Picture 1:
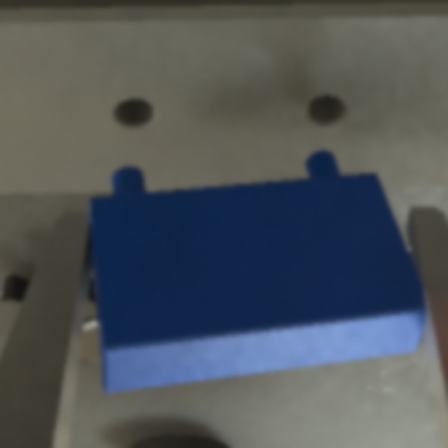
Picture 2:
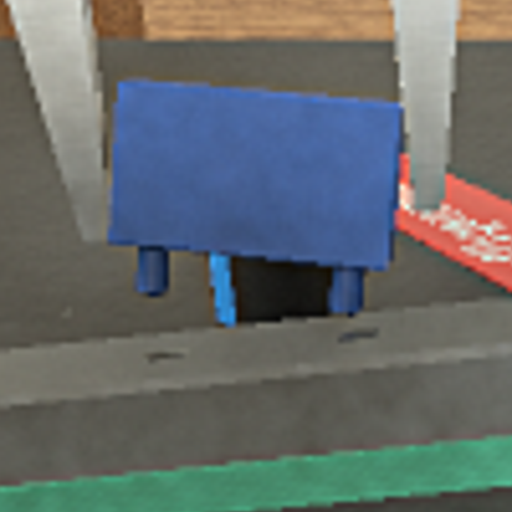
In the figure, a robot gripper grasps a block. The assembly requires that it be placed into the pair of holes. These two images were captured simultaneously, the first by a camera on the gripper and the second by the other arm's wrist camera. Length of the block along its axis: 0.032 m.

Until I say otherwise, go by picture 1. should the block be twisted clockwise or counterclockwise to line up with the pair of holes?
counterclockwise
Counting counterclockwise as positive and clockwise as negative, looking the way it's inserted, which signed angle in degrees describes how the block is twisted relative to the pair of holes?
-6°
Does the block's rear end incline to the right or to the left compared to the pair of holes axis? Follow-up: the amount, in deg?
right, 11 deg
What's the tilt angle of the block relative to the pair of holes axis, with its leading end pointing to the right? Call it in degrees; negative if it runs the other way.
-11
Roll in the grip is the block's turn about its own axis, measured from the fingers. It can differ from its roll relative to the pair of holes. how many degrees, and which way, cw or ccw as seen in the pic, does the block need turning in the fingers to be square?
6° ccw
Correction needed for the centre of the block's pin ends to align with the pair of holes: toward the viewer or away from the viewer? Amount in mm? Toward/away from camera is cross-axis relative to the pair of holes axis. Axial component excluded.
toward, 4.3 mm
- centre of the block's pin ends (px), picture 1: (225, 166)
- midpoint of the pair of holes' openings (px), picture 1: (231, 112)
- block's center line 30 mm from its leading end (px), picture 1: (266, 336)
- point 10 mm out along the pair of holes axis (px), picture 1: (230, 160)
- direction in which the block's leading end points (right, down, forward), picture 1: [-0.20, -0.61, 0.76]
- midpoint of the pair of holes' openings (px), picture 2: (261, 344)
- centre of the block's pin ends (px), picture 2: (247, 303)
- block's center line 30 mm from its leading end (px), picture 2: (262, 107)
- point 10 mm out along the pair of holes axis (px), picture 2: (253, 281)
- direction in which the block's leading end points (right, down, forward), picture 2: [-0.08, 0.98, 0.17]
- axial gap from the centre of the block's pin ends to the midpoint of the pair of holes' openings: 7.3 mm
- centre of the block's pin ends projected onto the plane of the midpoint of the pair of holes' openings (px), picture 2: (253, 350)
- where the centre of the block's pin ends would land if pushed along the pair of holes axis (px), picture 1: (225, 131)
